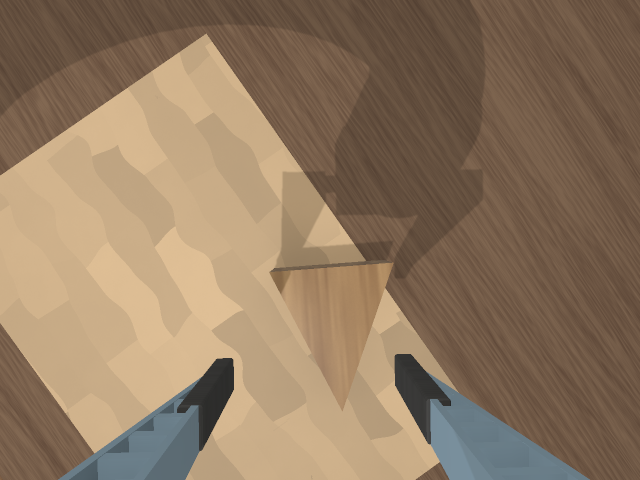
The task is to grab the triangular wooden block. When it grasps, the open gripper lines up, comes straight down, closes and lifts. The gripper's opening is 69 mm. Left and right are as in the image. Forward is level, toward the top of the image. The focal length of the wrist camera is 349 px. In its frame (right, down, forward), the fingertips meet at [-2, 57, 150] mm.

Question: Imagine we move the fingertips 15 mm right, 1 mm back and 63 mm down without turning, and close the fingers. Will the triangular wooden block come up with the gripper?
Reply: Yes

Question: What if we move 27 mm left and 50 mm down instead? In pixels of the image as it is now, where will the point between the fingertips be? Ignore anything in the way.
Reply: [266, 339]

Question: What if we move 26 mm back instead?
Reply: [314, 431]

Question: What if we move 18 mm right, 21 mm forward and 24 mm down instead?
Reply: [350, 312]

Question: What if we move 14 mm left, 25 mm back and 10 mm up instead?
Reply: [279, 445]

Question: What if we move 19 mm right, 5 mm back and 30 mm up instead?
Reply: [370, 419]
